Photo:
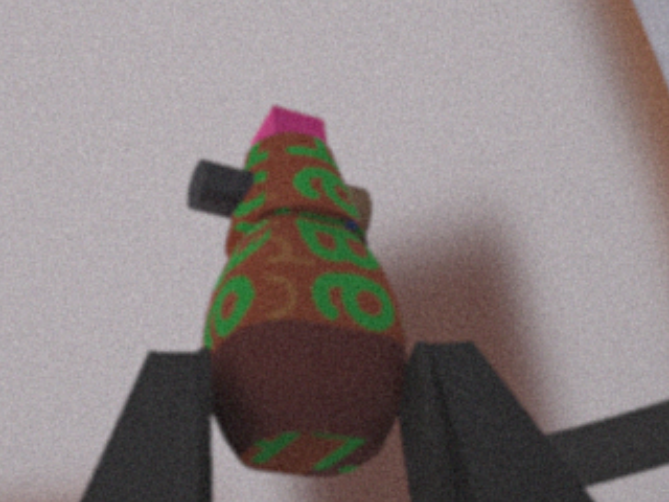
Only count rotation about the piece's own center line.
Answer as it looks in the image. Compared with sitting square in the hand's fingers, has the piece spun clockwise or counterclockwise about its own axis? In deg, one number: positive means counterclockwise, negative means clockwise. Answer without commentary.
-20
